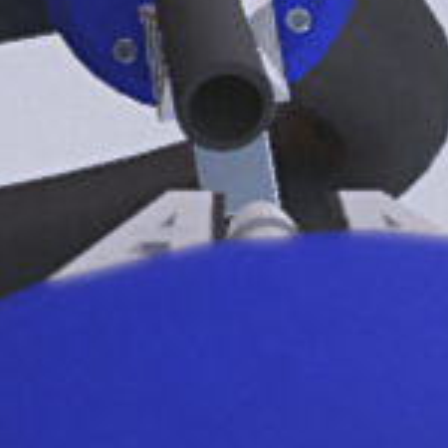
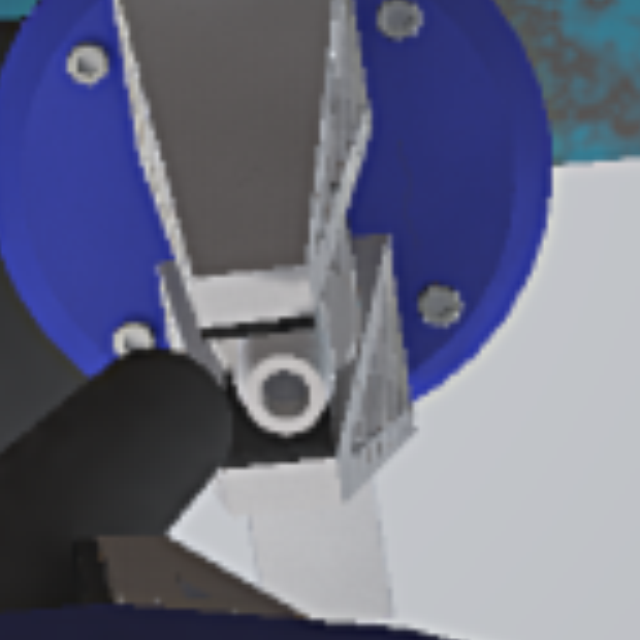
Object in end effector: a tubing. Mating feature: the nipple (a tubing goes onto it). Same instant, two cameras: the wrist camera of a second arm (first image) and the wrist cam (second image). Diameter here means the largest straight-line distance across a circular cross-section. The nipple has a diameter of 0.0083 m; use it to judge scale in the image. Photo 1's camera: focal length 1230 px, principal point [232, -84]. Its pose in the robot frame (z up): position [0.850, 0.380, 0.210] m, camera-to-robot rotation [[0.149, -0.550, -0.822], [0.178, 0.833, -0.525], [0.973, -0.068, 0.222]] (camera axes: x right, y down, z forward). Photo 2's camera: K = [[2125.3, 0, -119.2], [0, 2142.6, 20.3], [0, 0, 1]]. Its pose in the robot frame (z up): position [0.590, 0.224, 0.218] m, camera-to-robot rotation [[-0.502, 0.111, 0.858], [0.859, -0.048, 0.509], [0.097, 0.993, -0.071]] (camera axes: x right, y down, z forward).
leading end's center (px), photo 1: [225, 108]
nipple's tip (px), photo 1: [259, 231]
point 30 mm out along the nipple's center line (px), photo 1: [236, 136]
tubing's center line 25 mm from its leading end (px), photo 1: [201, 18]
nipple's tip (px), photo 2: [284, 394]
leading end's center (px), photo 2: [159, 421]
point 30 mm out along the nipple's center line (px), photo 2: [287, 516]
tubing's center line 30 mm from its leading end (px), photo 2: [46, 534]
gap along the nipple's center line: 13 mm
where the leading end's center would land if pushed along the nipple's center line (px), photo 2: [167, 376]
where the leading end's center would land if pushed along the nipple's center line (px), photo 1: [234, 146]
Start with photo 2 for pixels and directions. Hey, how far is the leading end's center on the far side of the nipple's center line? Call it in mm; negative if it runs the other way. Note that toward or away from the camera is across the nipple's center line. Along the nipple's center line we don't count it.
-1
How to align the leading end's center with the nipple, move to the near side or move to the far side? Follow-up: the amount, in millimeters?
far side, 1 mm
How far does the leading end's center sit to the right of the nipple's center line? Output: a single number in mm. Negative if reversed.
-10
